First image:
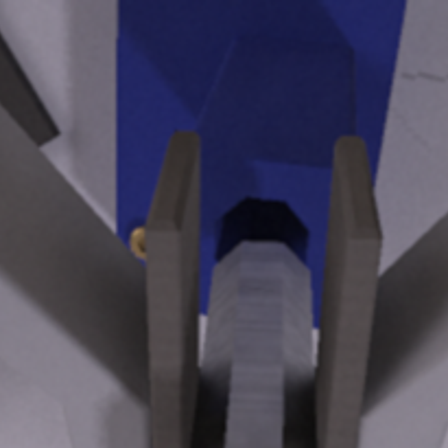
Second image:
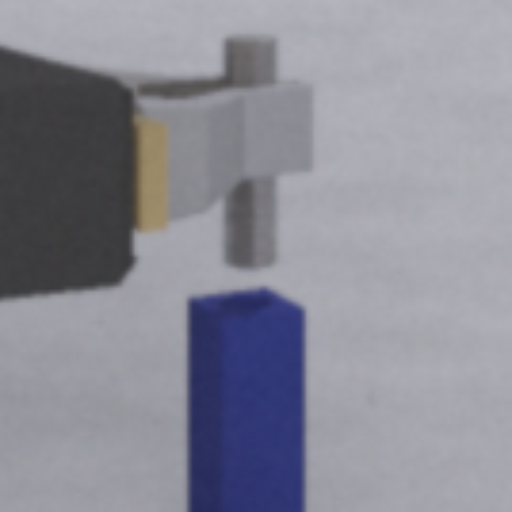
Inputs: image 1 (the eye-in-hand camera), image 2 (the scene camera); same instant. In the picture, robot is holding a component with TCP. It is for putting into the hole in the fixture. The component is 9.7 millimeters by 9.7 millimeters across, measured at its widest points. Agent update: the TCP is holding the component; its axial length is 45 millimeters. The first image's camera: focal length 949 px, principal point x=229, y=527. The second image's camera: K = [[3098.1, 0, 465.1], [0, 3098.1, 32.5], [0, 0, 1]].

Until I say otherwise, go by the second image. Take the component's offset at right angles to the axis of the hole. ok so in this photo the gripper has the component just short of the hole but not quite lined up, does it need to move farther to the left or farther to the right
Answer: farther to the left
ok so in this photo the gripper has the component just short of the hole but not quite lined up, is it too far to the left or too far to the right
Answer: too far to the right
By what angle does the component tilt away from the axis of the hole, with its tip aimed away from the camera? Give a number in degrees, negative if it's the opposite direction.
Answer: -4
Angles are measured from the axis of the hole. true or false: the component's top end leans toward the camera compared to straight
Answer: false
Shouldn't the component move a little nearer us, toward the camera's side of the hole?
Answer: Yes
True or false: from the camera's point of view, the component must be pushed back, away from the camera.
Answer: False
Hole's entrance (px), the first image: x=261, y=245
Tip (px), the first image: x=261, y=286
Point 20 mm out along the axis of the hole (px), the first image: x=245, y=330
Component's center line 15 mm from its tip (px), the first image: x=257, y=362
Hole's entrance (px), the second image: x=245, y=302
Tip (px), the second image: x=250, y=264
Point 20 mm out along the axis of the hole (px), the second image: x=246, y=204
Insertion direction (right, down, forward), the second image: [-0.02, 0.98, 0.19]
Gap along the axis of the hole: 7.5 mm
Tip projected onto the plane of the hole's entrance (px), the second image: x=250, y=301
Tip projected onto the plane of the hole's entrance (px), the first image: x=266, y=257
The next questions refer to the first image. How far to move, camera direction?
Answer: 1.2 mm toward the camera.
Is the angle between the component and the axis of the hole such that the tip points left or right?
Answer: Left
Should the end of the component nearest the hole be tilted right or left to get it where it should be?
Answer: right
